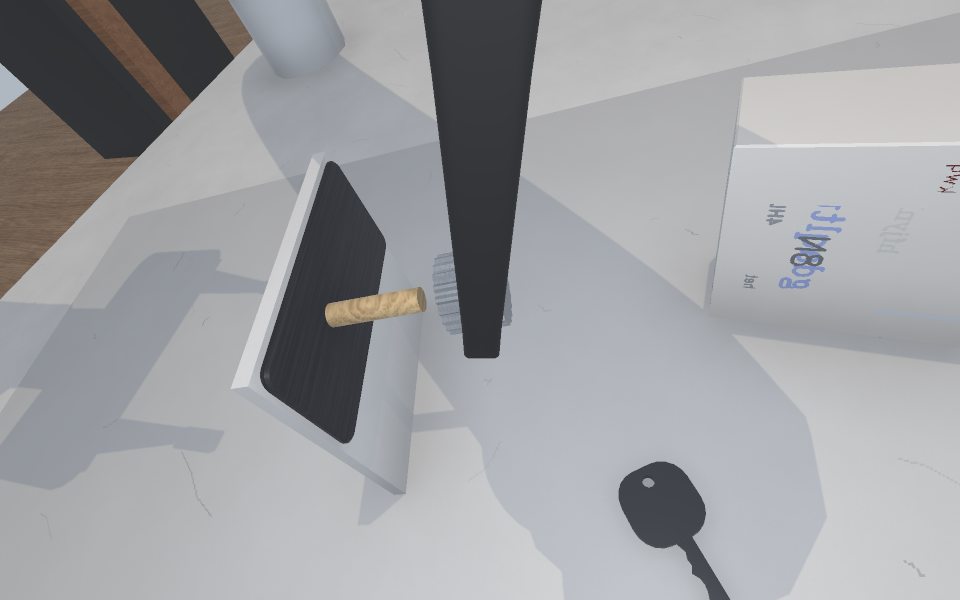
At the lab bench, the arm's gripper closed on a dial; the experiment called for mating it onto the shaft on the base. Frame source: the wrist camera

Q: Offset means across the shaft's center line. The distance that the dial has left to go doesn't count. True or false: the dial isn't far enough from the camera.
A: False
